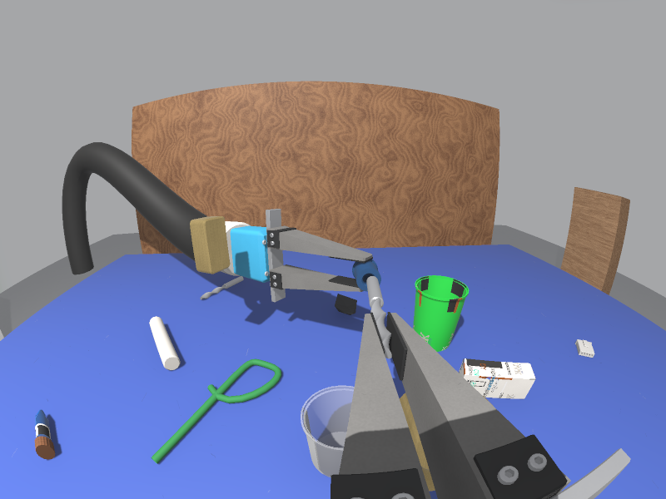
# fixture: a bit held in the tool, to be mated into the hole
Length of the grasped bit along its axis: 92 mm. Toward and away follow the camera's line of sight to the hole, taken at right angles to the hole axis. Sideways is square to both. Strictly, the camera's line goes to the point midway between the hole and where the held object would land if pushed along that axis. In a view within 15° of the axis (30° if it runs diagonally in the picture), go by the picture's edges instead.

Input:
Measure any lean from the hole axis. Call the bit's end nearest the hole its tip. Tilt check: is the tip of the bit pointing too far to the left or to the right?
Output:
right
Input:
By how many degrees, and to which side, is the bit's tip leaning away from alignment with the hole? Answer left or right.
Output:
3.9 degrees, right
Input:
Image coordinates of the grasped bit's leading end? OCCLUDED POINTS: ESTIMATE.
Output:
(372, 281)
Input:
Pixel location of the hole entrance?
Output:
(368, 280)
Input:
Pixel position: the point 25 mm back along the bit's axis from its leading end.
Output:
(374, 293)
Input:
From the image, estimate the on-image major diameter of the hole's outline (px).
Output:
12
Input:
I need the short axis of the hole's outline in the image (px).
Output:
11
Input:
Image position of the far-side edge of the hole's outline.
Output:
(370, 285)
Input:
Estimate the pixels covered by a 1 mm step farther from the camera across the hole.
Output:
1.2
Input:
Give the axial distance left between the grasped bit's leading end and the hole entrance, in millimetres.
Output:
2.9
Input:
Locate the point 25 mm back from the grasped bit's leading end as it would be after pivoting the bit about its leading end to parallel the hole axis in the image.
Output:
(377, 293)
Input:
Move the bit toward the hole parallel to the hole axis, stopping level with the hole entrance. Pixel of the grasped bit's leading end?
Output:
(371, 279)
